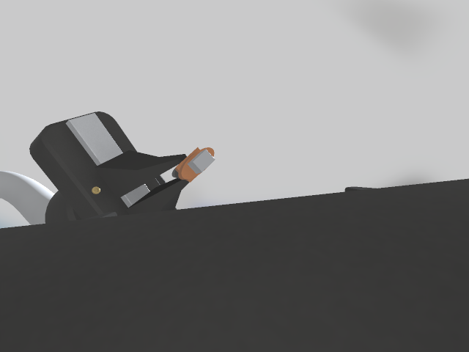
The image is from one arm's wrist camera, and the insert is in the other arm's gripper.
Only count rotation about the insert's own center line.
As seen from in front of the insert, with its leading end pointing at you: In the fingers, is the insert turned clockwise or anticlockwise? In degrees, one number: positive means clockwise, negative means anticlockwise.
-10
